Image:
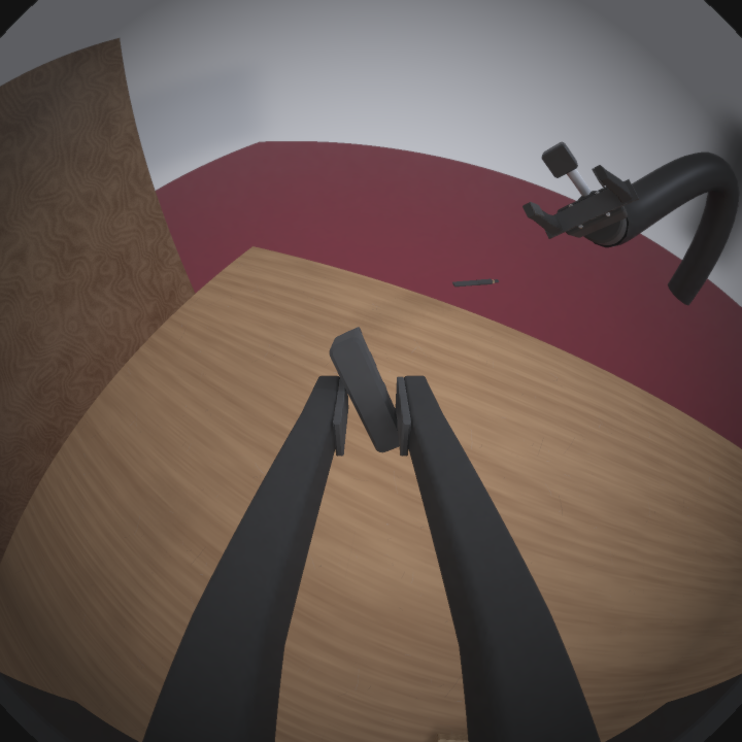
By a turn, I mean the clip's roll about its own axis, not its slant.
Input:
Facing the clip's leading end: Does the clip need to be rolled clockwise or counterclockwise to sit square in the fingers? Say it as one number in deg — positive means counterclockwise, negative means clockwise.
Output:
23

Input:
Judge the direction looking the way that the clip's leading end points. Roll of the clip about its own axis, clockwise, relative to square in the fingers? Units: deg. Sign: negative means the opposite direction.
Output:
-23

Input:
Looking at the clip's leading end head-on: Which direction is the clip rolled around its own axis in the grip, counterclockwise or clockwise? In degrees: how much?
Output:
clockwise, 23°
